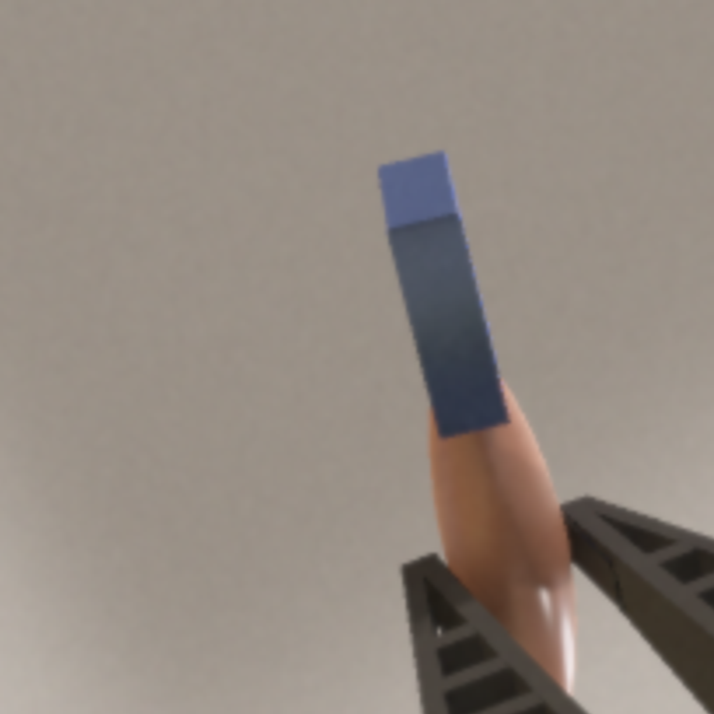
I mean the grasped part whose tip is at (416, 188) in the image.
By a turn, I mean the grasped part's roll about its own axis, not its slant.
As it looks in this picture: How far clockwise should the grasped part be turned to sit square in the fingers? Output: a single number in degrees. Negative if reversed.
-16
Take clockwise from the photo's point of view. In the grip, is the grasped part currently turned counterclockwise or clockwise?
Clockwise
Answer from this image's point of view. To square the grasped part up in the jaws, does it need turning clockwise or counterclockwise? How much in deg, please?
Counterclockwise, 16 degrees
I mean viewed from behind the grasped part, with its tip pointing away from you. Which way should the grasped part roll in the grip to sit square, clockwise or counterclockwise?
Clockwise
